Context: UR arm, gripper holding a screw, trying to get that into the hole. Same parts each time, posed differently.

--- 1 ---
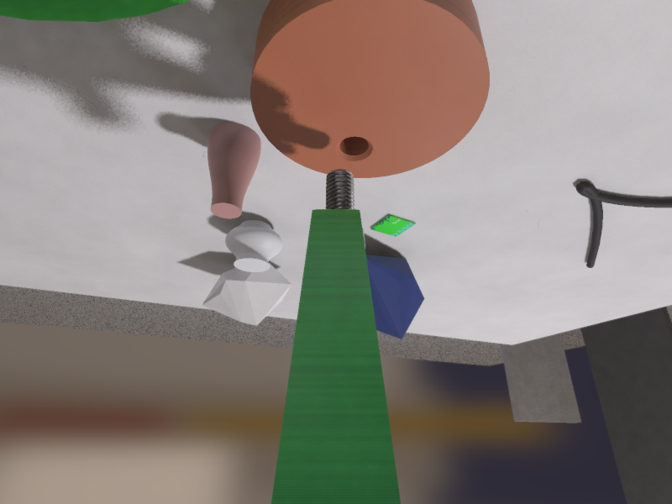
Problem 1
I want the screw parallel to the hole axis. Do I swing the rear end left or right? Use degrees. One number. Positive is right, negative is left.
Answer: 0
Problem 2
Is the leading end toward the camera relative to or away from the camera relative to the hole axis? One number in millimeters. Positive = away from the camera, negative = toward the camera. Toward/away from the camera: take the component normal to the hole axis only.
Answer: -1.2
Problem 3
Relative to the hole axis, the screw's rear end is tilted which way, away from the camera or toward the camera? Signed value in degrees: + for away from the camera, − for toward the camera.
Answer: 0

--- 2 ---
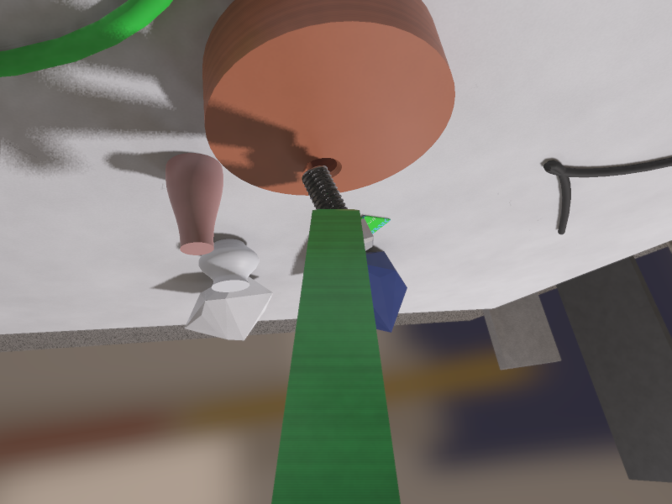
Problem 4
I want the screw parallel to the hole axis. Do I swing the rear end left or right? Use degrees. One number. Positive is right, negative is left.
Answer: -16
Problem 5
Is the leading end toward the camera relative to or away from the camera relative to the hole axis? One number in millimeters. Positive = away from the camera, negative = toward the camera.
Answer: -3.6
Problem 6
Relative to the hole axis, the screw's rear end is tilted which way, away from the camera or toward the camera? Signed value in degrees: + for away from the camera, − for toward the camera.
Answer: 7

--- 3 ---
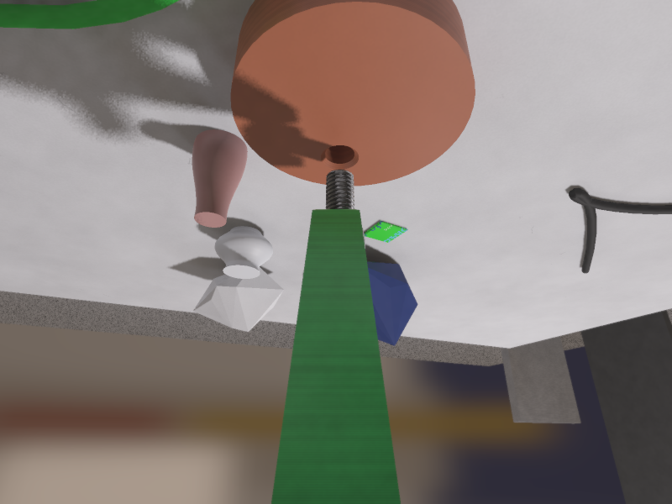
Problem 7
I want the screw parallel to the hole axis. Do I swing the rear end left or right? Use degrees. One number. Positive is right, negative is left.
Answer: 0
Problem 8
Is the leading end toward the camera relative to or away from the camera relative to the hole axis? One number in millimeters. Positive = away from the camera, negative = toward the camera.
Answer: 0.0
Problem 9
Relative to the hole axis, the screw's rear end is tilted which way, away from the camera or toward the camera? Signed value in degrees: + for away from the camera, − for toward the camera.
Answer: 0

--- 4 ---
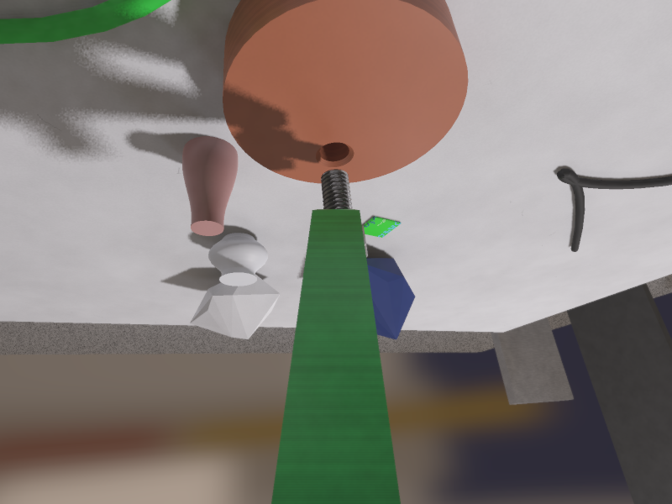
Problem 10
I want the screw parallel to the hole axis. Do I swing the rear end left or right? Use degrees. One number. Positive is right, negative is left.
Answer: 0
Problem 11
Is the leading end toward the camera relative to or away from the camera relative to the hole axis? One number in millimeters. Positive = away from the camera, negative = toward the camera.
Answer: 1.3
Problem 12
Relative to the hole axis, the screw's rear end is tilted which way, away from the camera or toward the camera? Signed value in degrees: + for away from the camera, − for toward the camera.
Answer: 0

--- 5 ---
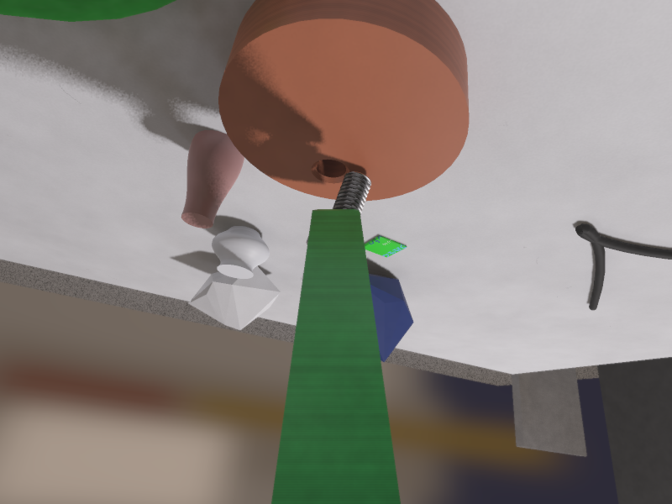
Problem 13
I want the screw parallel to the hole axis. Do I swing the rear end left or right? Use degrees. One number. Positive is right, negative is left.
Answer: 11
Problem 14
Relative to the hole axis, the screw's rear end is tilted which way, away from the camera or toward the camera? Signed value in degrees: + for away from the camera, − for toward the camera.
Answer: 2

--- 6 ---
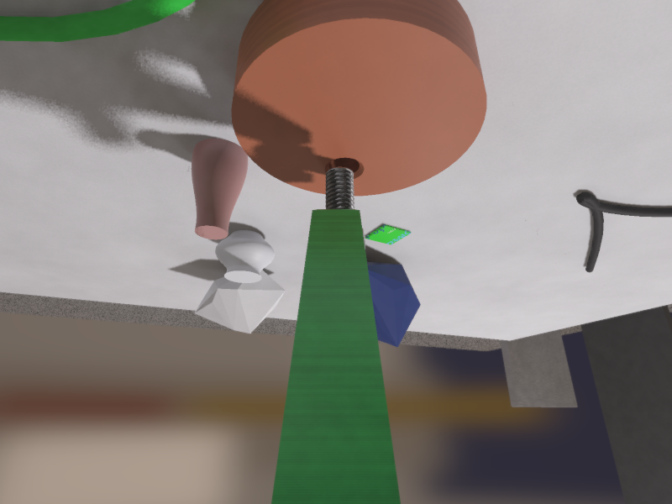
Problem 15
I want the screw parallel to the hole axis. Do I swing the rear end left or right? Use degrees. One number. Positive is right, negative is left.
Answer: 0
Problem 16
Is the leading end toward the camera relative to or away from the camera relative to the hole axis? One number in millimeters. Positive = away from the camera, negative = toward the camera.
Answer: 0.0
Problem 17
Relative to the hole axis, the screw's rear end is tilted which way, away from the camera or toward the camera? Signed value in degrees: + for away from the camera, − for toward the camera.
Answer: 2

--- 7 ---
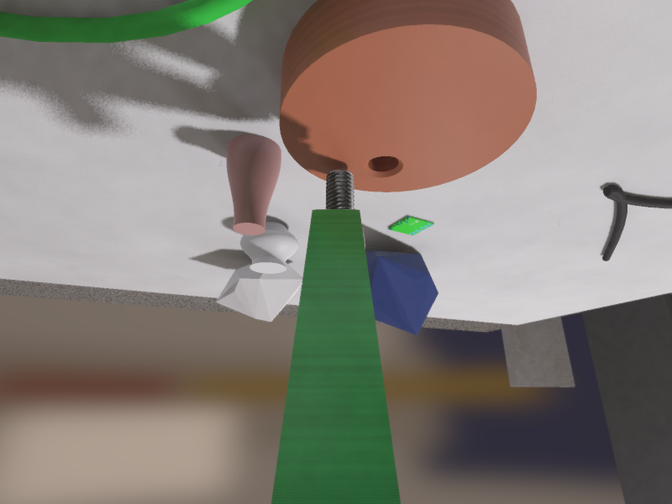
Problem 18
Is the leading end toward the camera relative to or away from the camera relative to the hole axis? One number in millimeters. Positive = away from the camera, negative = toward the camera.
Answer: 0.0
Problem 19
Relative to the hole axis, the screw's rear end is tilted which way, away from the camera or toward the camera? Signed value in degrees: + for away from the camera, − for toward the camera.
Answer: -5

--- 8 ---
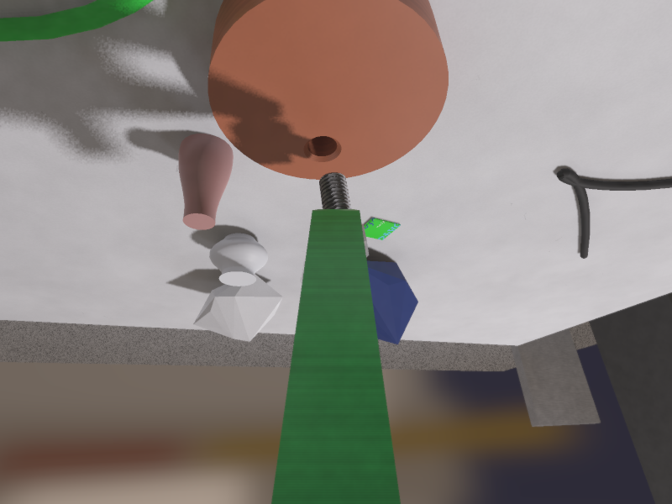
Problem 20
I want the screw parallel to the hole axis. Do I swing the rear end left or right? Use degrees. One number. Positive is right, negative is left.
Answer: -4
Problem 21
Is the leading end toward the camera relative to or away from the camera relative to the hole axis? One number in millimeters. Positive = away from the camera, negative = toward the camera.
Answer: 3.1
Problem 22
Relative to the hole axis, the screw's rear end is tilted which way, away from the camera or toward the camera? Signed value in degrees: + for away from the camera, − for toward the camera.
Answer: -2
